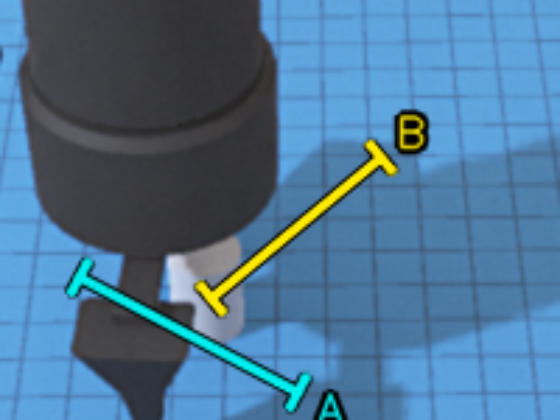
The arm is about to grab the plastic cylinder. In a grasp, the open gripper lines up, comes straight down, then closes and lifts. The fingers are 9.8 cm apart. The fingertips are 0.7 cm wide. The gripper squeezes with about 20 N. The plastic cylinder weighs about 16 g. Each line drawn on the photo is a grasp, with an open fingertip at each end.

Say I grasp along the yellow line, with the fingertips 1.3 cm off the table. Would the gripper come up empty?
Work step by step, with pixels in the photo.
Open fingertips: (211, 298) and (381, 157)
Way in: a finger hits the plastic cylinder at (196, 256).
Answer: Yes
